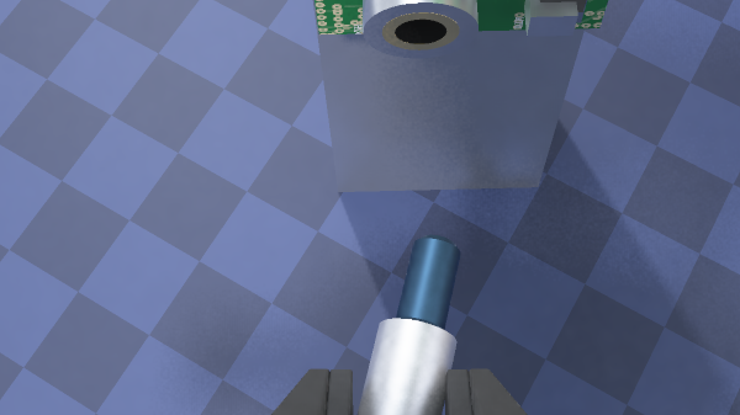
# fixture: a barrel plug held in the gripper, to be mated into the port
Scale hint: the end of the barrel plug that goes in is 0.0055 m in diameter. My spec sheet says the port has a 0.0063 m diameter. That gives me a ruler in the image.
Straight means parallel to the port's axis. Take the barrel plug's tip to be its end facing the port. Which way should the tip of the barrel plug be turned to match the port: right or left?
Left
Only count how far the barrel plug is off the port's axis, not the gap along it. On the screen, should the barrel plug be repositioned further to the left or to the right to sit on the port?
It should be repositioned further to the left.
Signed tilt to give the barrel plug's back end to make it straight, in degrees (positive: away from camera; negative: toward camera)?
+5°
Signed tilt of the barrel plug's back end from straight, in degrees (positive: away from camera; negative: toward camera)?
-5°
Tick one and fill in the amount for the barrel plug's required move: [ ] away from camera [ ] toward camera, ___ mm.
Toward camera, 4.1 mm
